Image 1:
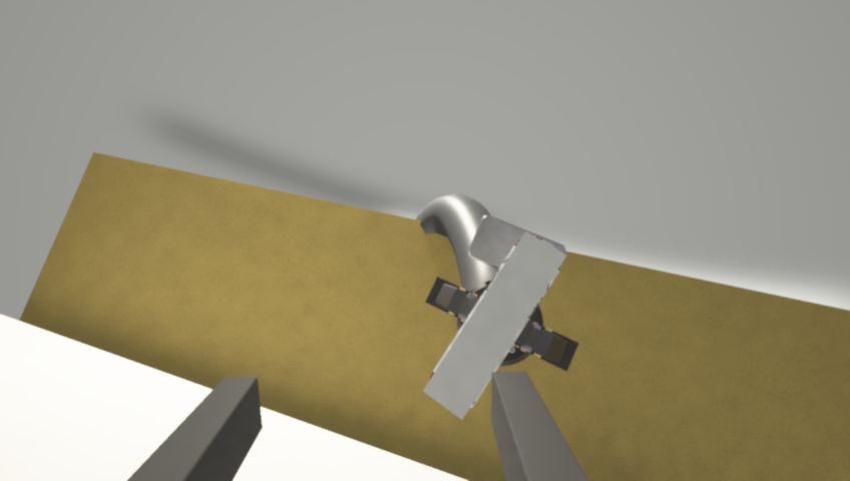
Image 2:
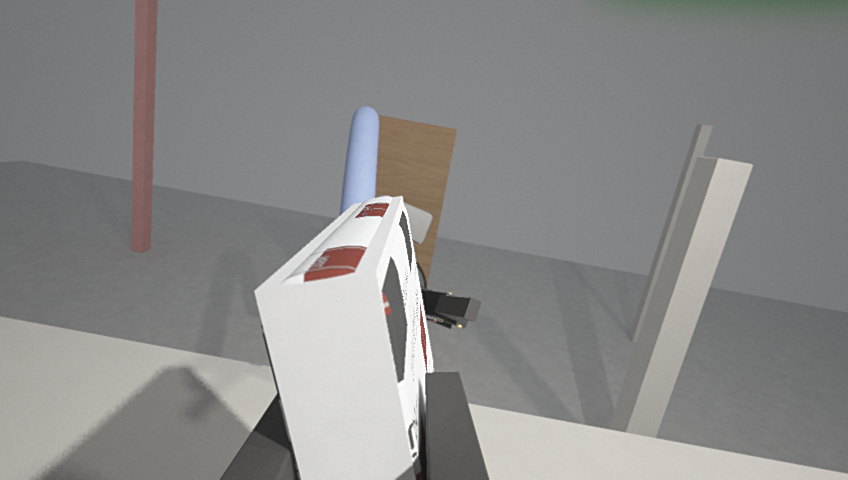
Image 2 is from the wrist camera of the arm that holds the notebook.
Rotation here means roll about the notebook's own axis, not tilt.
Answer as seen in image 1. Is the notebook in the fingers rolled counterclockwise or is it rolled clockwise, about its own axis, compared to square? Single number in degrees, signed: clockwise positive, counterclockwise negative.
8
